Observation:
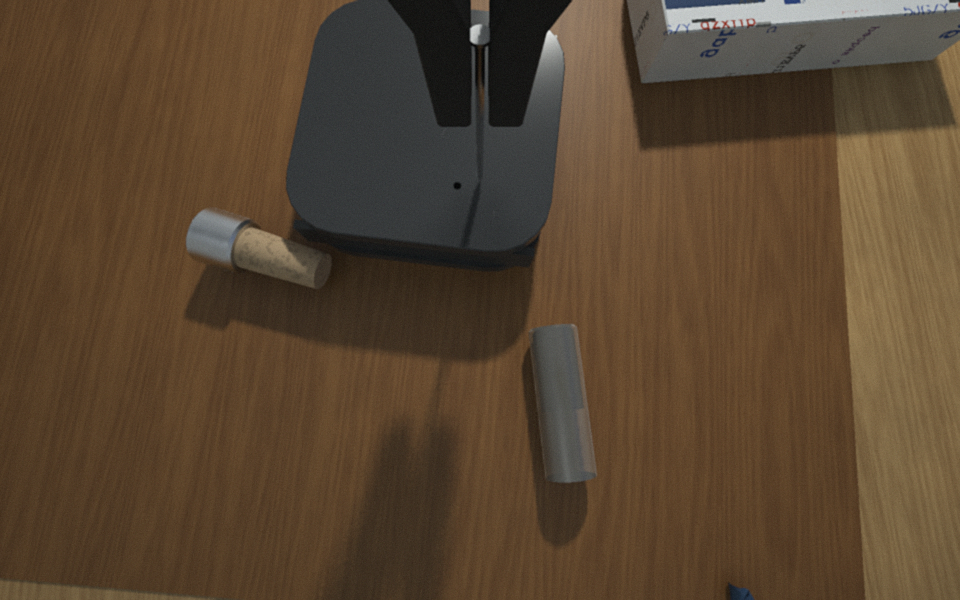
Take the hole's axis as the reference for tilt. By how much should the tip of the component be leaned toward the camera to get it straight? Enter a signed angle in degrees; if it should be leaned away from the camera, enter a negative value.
-3°
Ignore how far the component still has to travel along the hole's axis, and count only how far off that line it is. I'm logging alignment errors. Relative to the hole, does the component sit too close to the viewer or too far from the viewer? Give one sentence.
It sits too far from the viewer.
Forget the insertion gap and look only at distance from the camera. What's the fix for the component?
Move it toward the camera.
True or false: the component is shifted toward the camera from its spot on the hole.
False
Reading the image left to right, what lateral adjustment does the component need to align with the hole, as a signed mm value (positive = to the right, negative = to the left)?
-7.7 mm
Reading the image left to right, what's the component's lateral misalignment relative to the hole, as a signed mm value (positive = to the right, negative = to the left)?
+7.7 mm
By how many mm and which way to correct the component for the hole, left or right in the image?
7.7 mm left
